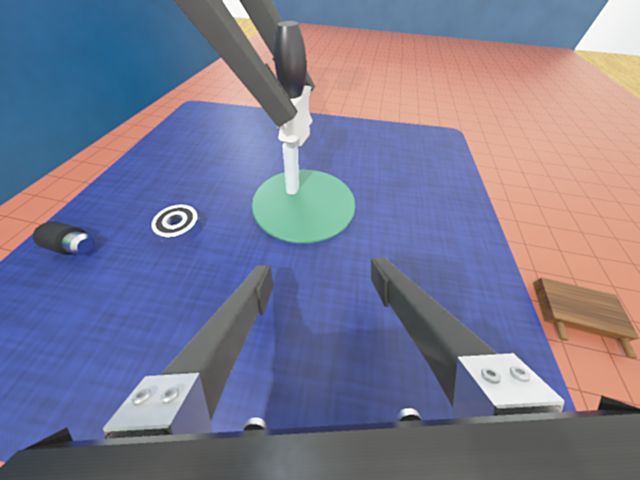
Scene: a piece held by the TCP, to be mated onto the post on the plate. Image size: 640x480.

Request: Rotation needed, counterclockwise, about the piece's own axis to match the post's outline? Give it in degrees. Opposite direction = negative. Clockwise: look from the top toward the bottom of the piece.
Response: +6
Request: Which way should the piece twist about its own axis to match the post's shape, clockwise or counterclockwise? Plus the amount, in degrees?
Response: counterclockwise, 6 deg
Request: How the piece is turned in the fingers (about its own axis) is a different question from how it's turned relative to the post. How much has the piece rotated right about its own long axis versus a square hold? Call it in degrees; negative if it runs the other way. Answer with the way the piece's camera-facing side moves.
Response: -6
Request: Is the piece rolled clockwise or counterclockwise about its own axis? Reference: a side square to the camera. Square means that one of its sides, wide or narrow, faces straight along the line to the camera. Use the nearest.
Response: clockwise
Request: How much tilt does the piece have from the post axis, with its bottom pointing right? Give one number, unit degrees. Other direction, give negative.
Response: +2
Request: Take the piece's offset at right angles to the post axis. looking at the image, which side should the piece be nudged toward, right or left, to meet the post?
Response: left
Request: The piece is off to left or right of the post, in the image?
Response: Right
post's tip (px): (290,144)
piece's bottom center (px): (296,138)
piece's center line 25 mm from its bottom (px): (294,110)
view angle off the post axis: 59 deg
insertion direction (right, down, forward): [-0.03, 0.62, 0.78]
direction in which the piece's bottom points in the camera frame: [0.01, 0.63, 0.78]
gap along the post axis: 3.6 mm
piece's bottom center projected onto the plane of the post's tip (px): (296,142)
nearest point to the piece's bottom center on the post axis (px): (289,140)
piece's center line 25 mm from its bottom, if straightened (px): (295,111)
